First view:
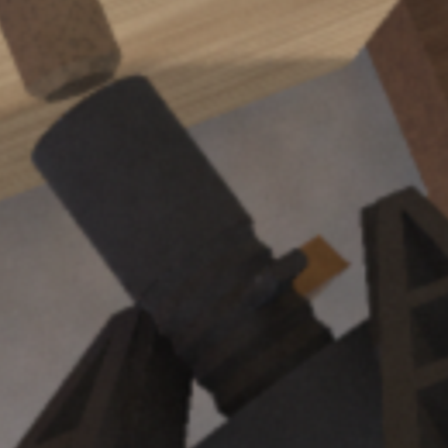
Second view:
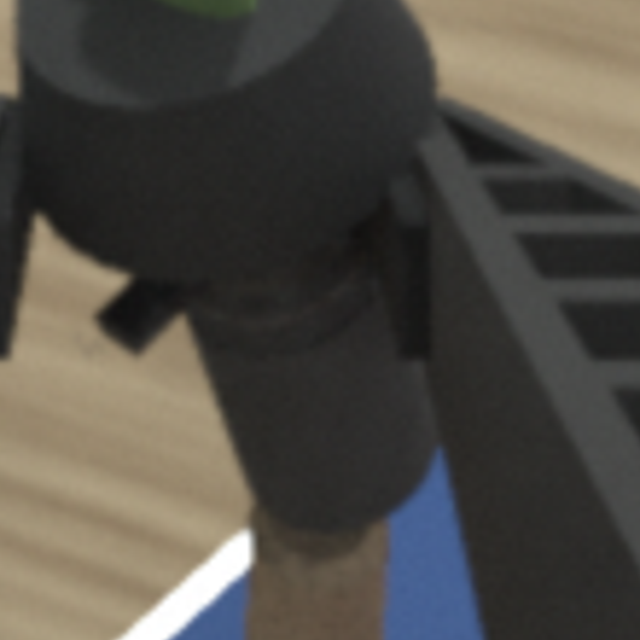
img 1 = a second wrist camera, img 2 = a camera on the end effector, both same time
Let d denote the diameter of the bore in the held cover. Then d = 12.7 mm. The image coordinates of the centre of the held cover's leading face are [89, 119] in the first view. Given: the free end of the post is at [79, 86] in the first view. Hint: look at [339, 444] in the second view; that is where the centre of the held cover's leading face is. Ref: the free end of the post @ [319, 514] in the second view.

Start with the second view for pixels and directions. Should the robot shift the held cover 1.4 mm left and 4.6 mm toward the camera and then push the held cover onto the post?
Not yet. Tilt the held cover's back end 14° right and 2° away from the camera, pivoting on its leading end. Then make that move, and slide it straight on.
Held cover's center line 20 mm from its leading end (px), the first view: [188, 254]
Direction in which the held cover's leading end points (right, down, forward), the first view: [-0.59, -0.80, 0.12]
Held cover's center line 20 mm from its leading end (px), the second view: [284, 278]
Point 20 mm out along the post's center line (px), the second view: [326, 340]
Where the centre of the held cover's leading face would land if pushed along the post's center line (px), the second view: [338, 469]
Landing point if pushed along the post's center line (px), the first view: [79, 96]
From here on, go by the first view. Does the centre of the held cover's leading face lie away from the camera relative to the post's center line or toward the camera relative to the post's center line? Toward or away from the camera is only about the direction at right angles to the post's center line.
Away
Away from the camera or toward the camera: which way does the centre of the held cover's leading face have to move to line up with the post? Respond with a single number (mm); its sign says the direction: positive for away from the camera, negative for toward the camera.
-4.8
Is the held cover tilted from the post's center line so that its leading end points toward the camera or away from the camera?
Away
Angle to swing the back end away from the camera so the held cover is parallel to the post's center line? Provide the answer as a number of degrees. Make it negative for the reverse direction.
+5
